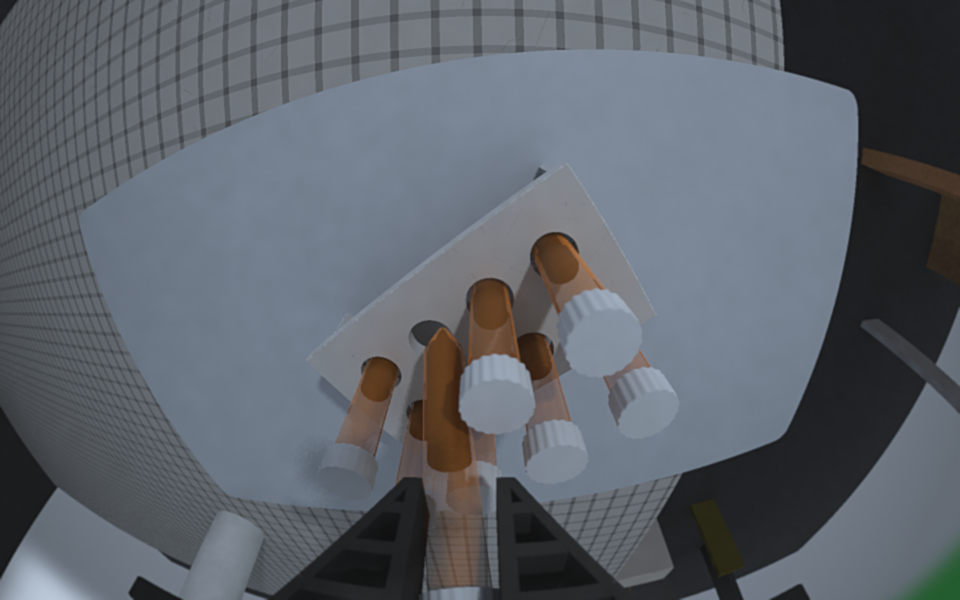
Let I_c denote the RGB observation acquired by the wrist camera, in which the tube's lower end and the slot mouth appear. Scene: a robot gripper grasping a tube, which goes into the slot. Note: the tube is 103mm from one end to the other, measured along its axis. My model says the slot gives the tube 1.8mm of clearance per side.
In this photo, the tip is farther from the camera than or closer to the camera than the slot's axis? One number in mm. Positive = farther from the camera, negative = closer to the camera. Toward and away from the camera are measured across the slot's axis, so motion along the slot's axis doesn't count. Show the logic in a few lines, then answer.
Tip at (442, 331), slot at (431, 340)
Gap along the axis ≈ 0.4 mm
Pushed straight in, it lands at (442, 330)
Its miss has a component of 11.7 px closer to the camera
Scale that way ≈ 2.2 px/mm
Offset = 11.7 / 2.2 = 5.3 mm
Answer: -5.3
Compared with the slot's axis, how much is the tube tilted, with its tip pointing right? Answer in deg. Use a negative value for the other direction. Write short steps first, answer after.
Tip at (442, 331)
50 mm back along its center line: (448, 440)
If it were straight, that would be at (428, 425)
The difference has a component of 23.1 px right
At about 3.65 px/mm, that's 23.1 / 3.65 = 6.3 mm
Its back end leans asin(6.3 / 50) = 7° that way, so its tip points left
Answer: -7
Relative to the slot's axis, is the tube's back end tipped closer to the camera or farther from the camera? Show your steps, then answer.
If it were straight, the tube would be seen about 31° from end-on
It's seen about 38° from end-on
Its back end leans 38 - 31 = 7° farther from the camera, so its tip points closer to the camera
Answer: farther
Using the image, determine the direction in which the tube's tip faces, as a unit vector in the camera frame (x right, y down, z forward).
[-0.11, -0.55, 0.83]
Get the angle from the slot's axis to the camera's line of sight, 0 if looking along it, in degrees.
33
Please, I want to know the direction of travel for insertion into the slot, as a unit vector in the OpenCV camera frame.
[-0.01, -0.44, 0.90]
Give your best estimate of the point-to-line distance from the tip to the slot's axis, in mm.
6.5
